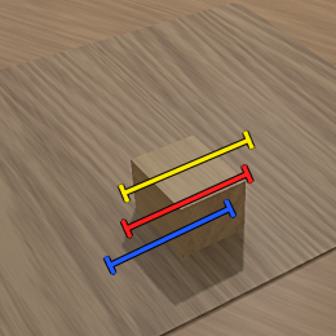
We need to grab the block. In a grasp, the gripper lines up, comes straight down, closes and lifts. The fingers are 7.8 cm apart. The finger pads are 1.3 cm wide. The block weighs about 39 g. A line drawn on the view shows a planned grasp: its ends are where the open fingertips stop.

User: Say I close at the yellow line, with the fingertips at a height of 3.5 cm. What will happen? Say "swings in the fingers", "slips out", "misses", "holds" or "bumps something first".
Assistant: misses
